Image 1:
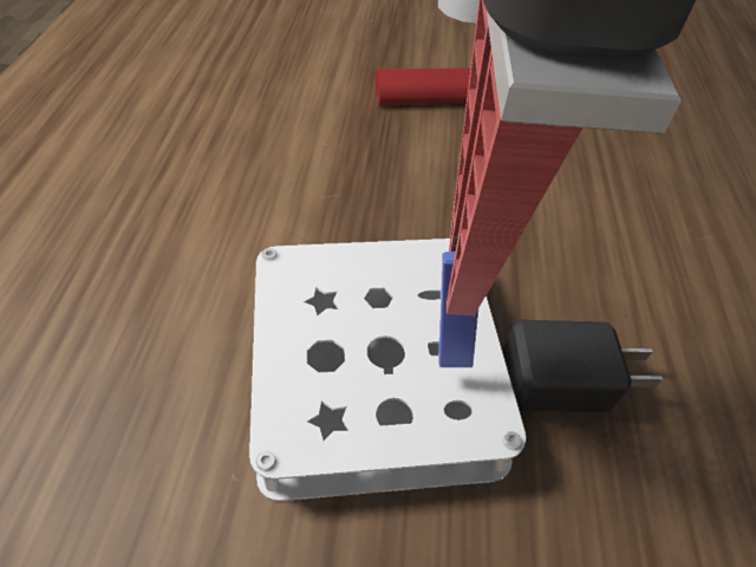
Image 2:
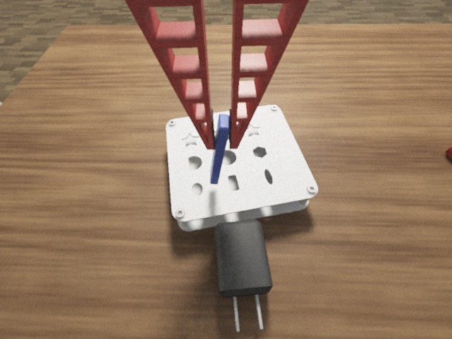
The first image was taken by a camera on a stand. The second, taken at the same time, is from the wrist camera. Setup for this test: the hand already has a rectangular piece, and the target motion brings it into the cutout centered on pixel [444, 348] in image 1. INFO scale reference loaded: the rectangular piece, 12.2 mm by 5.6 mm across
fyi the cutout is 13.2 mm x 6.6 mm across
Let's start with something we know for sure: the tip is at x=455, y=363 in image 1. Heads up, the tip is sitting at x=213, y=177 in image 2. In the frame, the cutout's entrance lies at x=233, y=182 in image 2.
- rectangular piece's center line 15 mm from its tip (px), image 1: x=457, y=334
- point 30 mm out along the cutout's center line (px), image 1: x=457, y=300
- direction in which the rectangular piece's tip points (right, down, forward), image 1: [0.05, 0.75, 0.66]
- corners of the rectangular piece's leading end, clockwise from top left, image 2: x=211, y=171, x=216, y=171, x=216, y=184, x=211, y=184
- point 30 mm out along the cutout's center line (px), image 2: x=234, y=158
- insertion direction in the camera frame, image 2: [0.02, 0.54, 0.84]
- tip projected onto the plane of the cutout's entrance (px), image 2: x=214, y=185
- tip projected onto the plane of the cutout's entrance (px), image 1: x=450, y=379
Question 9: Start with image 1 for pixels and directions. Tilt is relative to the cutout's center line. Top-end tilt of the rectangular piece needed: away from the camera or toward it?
The top end needs tilting 7.3° toward the camera.
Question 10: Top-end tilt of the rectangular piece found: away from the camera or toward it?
The top end is tilted 7.3° away from the camera.
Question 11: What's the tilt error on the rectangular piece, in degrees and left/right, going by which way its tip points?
8.0° right
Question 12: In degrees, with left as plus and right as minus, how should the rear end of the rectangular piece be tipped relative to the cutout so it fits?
-8.0°
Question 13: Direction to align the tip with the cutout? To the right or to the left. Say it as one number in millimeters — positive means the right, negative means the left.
-5.3
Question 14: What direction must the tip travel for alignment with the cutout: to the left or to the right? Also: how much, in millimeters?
5.3 mm left
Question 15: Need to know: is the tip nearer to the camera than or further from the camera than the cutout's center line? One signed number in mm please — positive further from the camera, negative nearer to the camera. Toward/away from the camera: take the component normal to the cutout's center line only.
-12.7
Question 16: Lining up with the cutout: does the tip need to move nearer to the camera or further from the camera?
further
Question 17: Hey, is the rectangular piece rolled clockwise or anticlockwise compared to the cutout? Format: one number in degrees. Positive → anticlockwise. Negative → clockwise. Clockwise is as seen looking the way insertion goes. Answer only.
-9.5
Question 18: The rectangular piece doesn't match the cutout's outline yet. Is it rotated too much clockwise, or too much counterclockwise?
It's rotated too much clockwise.
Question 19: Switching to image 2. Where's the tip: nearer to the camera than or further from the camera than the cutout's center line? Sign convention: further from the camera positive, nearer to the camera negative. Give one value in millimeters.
-2.1
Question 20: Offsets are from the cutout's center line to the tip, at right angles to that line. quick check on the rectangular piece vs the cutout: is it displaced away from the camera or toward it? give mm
toward the camera, 2.1 mm
